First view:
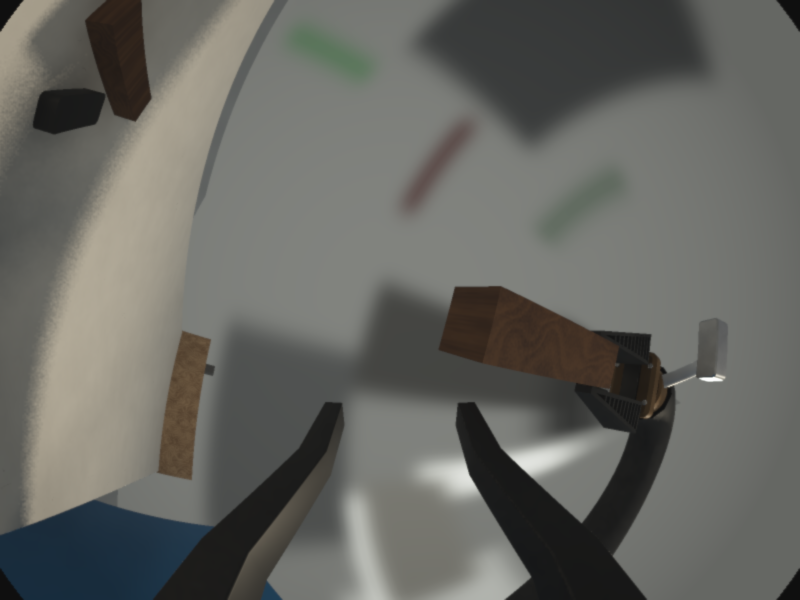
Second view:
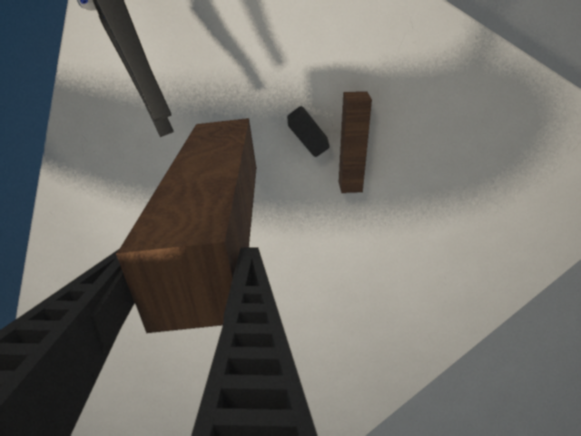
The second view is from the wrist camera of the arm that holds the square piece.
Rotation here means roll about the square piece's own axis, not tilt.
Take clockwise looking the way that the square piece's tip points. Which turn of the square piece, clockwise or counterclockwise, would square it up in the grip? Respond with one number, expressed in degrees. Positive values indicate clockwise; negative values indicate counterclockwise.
6
